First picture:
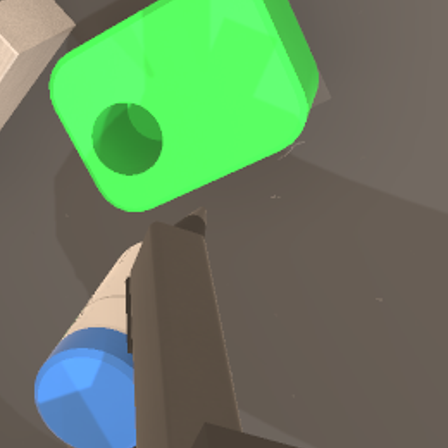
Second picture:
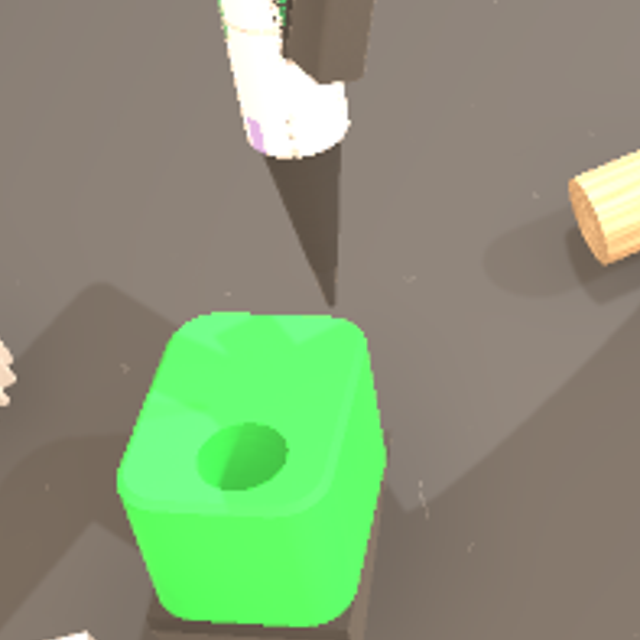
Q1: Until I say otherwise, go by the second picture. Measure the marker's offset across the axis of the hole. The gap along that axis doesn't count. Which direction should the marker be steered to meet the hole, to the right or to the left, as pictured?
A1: It should be steered to the left.

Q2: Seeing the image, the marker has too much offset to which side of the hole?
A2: The right

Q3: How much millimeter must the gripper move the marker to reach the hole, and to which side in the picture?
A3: 25.3 mm to the left

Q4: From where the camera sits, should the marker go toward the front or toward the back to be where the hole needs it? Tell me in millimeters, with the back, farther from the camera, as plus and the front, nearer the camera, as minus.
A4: -10.5 mm

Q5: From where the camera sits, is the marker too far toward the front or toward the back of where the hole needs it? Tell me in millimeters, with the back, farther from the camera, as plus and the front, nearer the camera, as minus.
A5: +10.5 mm

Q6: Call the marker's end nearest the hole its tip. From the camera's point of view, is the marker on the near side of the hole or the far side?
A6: The far side.
